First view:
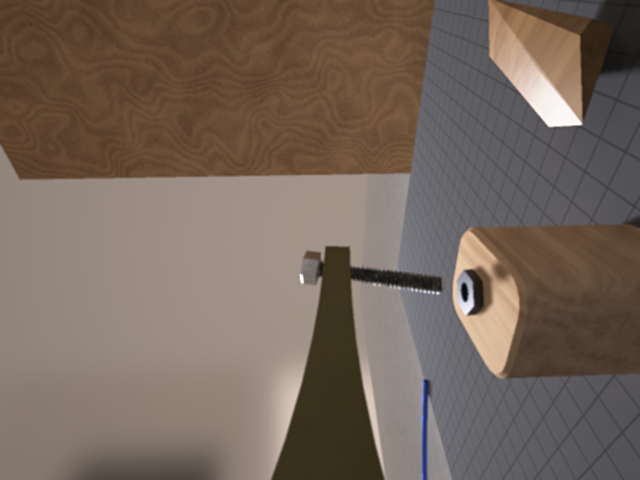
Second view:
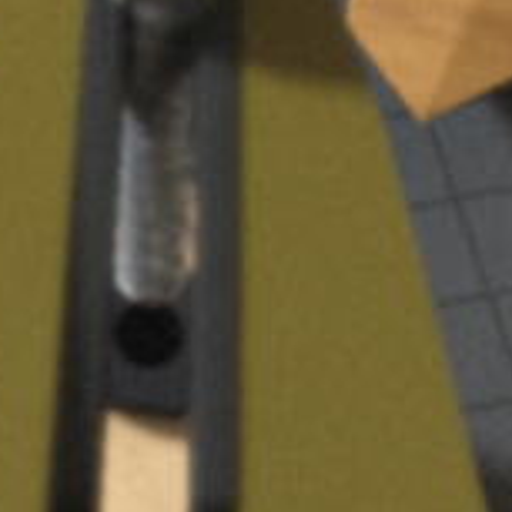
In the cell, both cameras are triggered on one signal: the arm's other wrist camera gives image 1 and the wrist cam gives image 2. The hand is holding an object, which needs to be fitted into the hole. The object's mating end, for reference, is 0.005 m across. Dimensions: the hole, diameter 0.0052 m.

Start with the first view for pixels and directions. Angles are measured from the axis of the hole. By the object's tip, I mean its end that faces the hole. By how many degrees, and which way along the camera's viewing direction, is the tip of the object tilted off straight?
5° toward the camera
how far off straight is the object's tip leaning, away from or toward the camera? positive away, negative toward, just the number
-5°
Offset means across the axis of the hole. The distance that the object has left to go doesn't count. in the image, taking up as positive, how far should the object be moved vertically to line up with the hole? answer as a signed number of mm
-2.0 mm
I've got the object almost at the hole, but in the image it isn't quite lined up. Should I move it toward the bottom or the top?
bottom
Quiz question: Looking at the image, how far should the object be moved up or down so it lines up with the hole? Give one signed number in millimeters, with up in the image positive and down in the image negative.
-2.0 mm
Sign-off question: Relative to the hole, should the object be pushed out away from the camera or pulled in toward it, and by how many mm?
In toward the camera, 1.2 mm
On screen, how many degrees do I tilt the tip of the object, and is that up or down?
9°, up
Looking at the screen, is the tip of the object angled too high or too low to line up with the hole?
Too low
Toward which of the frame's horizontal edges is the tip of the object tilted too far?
Toward the bottom edge
